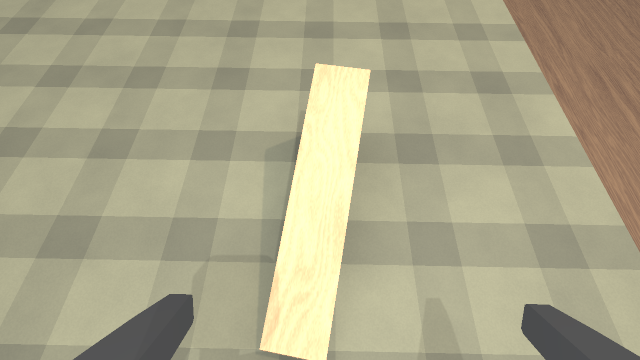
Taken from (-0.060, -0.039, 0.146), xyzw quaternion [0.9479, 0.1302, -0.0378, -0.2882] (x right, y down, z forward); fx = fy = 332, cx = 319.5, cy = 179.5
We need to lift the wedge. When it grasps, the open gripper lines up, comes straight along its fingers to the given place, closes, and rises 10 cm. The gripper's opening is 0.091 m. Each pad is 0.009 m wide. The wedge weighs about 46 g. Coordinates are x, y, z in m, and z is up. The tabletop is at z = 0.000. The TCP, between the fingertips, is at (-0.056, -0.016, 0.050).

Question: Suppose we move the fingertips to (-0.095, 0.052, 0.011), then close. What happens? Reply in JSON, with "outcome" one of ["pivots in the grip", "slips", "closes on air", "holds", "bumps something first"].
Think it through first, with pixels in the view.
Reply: Open fingertips: (211, 167) and (393, 172)
Their height above the table: 0.011 m
Way in: clear.
The fingers overlap it by 0.026 m from their tips.
Width at the pads: 0.026 m
Once gripped, the pads press on it head-on.
Weight: about 46 g
Center of mass: (326, 175)
The pads can hold that.
Answer: {"outcome": "holds"}
